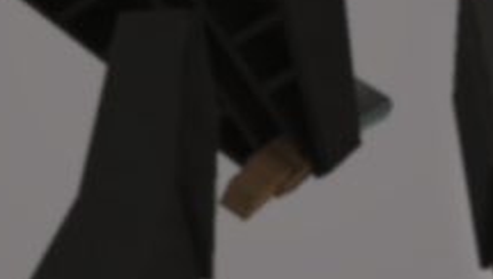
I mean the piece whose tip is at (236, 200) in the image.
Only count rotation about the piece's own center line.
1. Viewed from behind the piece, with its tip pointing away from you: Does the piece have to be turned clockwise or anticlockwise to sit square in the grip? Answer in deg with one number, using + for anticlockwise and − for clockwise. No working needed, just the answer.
32
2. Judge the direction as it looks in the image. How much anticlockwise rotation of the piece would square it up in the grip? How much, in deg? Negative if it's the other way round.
-32
